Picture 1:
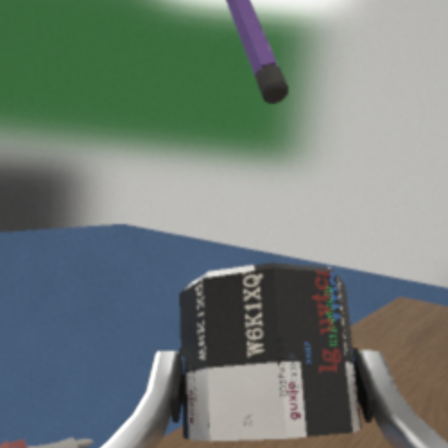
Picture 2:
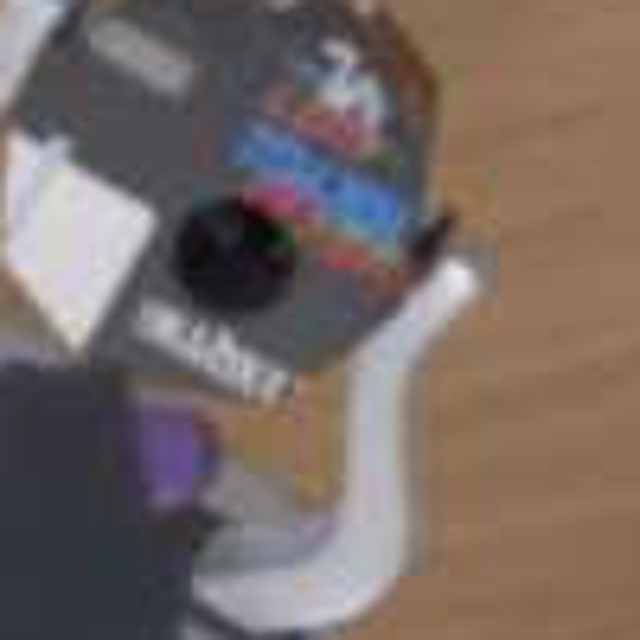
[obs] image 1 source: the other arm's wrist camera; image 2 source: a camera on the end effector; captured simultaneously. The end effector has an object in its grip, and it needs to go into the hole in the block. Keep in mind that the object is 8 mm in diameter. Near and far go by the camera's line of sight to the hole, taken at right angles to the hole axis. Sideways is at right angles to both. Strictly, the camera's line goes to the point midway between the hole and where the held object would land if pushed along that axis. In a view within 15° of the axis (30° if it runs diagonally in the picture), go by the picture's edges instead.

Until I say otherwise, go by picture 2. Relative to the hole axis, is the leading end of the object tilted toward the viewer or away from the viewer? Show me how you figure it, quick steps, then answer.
Leading end at [176, 454]
10 mm back along its center line: [156, 456]
If it were straight, that would be at [157, 498]
The difference has a component of 35.3 px toward the viewer
At about 12.32 px/mm, that's 35.3 / 12.32 = 2.9 mm
Its rear end leans asin(2.9 / 10) = 17° that way, so its leading end points away from the viewer
=> Away
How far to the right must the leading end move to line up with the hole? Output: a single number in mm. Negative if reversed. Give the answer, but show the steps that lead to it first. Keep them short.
Leading end at [176, 454], hole at [233, 258]
Gap along the axis ≈ 54.8 mm
Pushed straight in, it lands at [255, 274]
Its miss has a component of 26.0 px to the right
Scale that way ≈ 9.94 px/mm
Offset = 26.0 / 9.94 = 2.6 mm
=> -2.6
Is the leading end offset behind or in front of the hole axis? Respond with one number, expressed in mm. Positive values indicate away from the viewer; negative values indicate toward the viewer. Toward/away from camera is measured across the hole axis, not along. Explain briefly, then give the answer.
Picture 2: leading end at [176, 454], hole at [233, 258]
Picture 1: leading end at [276, 95], hole at [282, 279]
Let g be the gap along the axis, d the offset away from picture 2's camera, and s the offset to the right in picture 2
s ≈ 2.6 mm
In picture 2 it looks 16.1 mm out along the axis: 0.29 g + 0.96 d - 0.02 s = 16.1
In picture 1 it looks 53.3 mm out along the axis: 0.97 g + 0.22 d - 0.06 s = 53.3
Solving: g = 55.1 mm, d = 0.2 mm
=> 0.2
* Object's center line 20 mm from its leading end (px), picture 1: [258, 51]
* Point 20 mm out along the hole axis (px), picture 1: [276, 208]
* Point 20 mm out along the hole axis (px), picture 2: [207, 314]
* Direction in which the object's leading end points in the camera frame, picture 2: [0.02, 0.05, 1.00]
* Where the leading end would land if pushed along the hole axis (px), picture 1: [292, 278]
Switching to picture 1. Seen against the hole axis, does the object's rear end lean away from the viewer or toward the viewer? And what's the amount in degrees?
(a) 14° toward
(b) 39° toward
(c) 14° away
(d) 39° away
c
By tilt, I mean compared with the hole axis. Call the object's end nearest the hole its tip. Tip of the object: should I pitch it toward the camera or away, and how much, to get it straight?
Away, 14°
